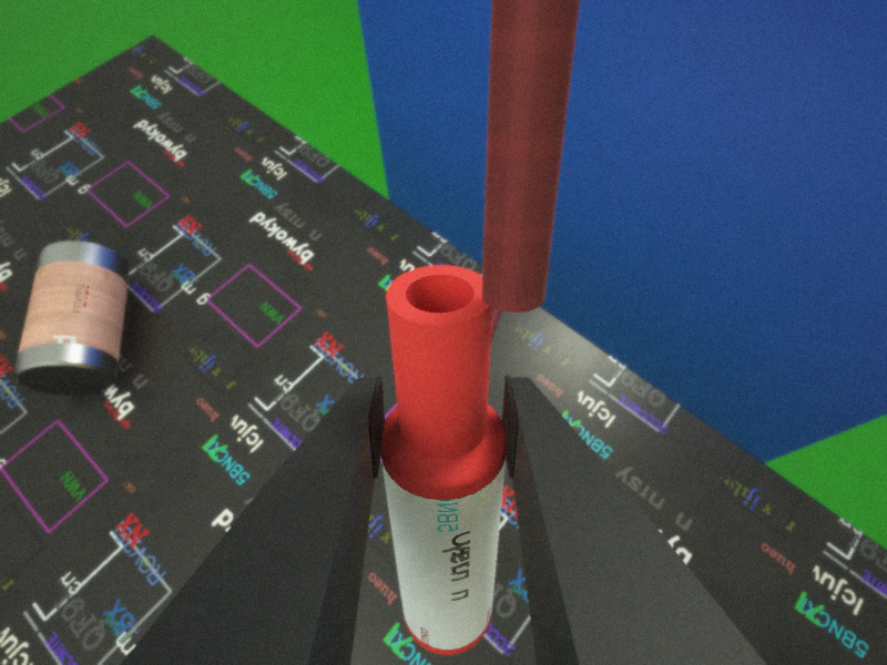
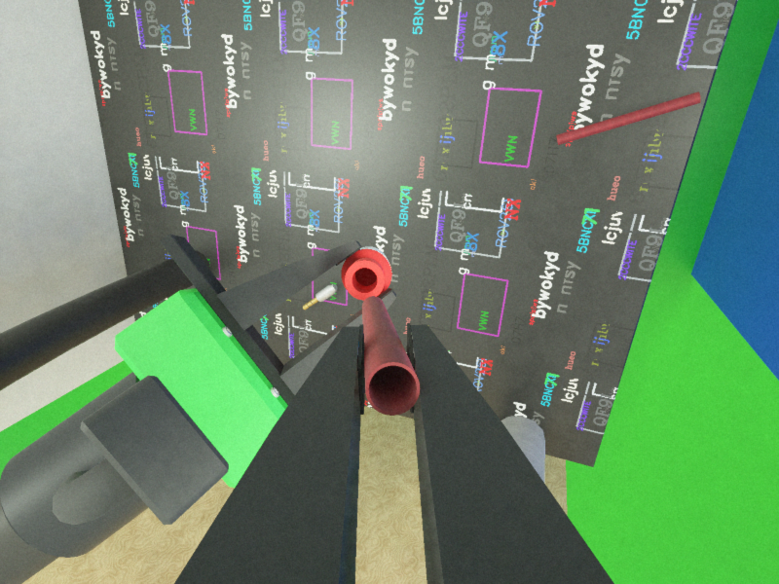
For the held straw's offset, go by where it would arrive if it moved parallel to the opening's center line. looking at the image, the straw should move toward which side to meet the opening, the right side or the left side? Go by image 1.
the left side
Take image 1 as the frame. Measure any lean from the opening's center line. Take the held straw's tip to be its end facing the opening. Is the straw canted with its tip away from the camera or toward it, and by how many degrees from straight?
Tip toward the camera, 3°
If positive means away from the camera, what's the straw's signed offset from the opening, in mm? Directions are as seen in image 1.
-2.9 mm
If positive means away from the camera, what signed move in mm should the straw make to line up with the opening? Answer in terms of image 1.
+2.9 mm
